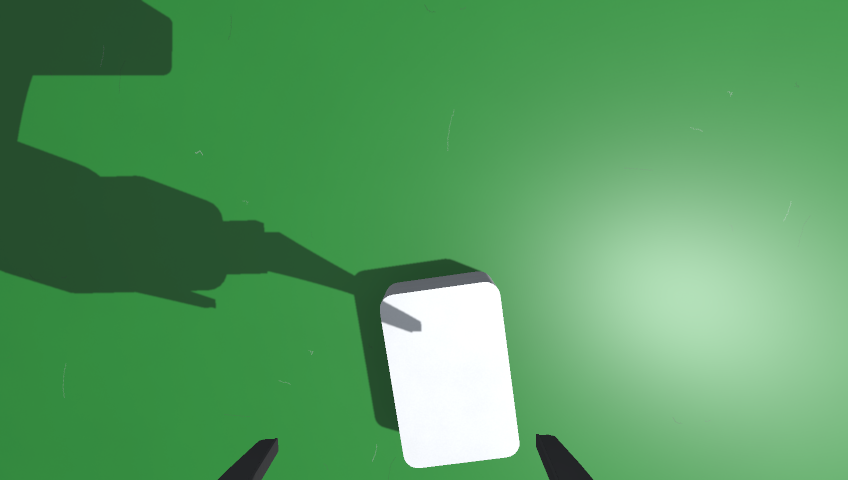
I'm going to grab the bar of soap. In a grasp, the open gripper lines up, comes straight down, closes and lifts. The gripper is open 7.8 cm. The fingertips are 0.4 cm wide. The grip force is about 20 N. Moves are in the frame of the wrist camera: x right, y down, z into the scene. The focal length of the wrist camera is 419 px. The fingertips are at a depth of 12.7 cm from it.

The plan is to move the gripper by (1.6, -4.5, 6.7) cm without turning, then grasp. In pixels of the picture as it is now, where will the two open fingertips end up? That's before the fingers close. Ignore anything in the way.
(362, 277) and (531, 273)

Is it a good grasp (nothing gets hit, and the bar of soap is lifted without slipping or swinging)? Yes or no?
No

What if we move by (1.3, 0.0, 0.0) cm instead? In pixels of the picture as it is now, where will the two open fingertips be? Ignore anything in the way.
(320, 444) and (579, 440)

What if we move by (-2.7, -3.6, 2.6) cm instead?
(230, 311) and (443, 306)

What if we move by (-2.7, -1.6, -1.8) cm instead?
(151, 416) and (450, 411)

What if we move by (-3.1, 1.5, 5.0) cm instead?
(246, 422) and (430, 419)
